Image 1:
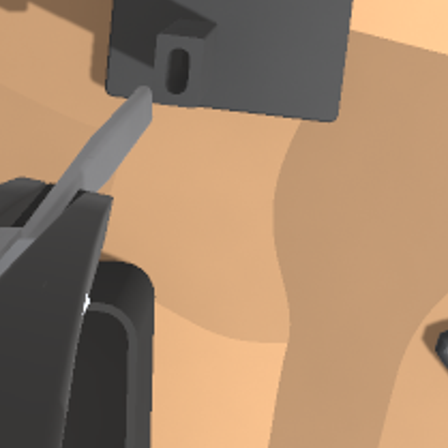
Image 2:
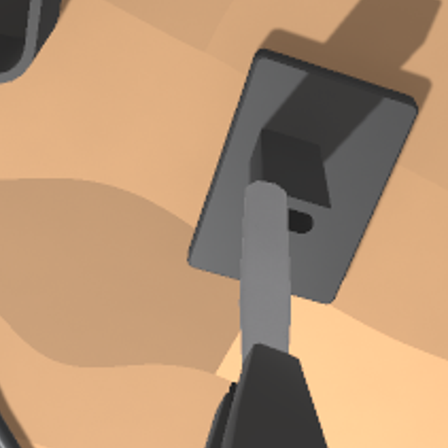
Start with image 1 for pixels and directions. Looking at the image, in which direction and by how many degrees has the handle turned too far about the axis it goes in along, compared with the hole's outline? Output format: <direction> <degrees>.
counterclockwise 8

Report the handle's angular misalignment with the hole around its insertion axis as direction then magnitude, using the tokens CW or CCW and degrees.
CCW 8

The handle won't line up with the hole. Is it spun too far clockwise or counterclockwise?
It's spun 8° too far counterclockwise.

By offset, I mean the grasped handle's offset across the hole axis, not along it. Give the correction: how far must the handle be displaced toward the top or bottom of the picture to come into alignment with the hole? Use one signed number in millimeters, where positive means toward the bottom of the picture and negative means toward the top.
-7.9 mm

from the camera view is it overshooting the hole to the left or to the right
to the left

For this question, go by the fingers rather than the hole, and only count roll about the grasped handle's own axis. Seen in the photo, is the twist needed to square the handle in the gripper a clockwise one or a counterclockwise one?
It's a clockwise twist.

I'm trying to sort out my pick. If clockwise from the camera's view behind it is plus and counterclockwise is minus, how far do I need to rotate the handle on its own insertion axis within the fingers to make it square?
14°

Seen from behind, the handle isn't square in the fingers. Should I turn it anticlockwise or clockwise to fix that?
clockwise
